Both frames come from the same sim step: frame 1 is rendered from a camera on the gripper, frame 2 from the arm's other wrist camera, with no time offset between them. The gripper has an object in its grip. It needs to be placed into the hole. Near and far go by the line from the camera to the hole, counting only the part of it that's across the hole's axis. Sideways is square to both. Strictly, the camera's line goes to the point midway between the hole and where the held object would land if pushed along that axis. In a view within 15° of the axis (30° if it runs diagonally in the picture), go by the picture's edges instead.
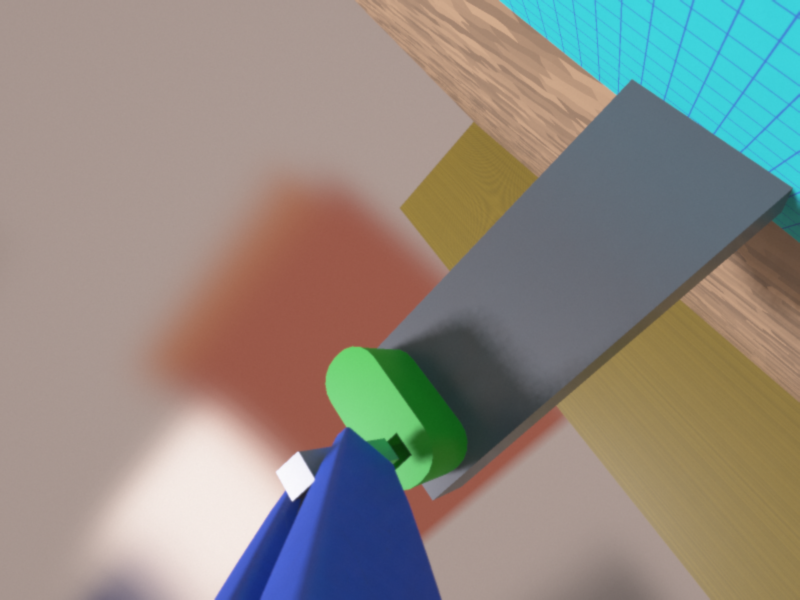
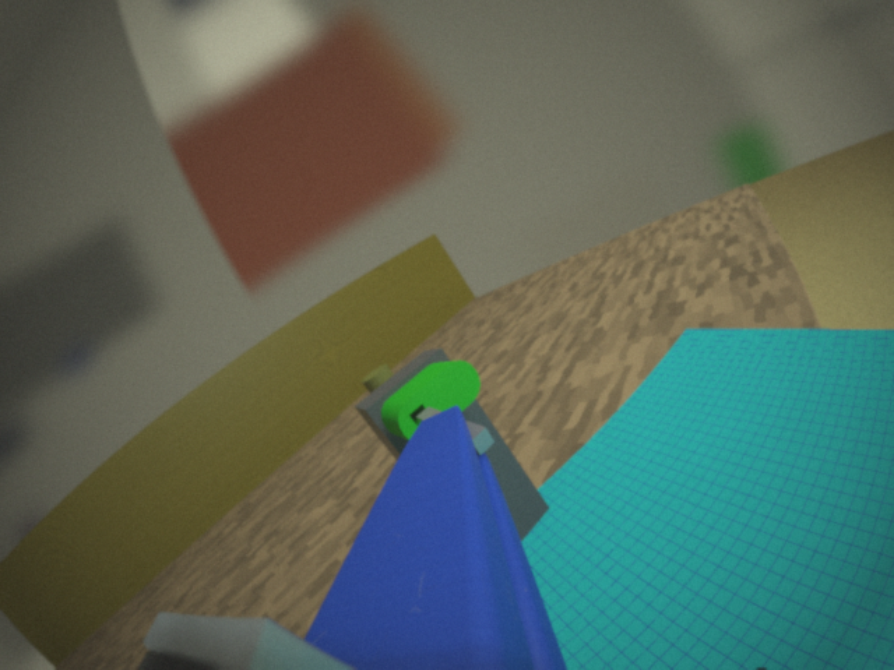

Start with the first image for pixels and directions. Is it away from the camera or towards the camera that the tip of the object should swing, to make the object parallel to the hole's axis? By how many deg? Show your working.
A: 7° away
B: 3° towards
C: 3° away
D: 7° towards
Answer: Tip at (382, 456)
30 mm back along its center line: (324, 469)
If it were straight, that would be at (312, 474)
The difference has a component of 12.1 px towards the camera
At about 3.32 px/mm, that's 12.1 / 3.32 = 3.6 mm
Its rear end leans asin(3.6 / 30) = 7° that way, so its tip points away from the camera
Answer: D
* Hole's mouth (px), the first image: (395, 451)
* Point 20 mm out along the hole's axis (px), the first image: (355, 462)
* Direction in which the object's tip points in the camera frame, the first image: [0.42, 0.17, 0.89]
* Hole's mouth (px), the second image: (420, 416)
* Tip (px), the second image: (426, 417)
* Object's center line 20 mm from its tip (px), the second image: (450, 428)
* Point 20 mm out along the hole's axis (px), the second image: (441, 420)
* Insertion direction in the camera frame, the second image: [-0.48, 0.11, 0.87]
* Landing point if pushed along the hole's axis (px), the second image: (420, 416)
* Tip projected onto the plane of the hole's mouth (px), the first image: (395, 452)
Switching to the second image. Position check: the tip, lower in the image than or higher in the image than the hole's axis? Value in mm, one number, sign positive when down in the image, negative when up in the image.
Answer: 0.1
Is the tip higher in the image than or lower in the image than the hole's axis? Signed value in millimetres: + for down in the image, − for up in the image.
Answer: 0.1
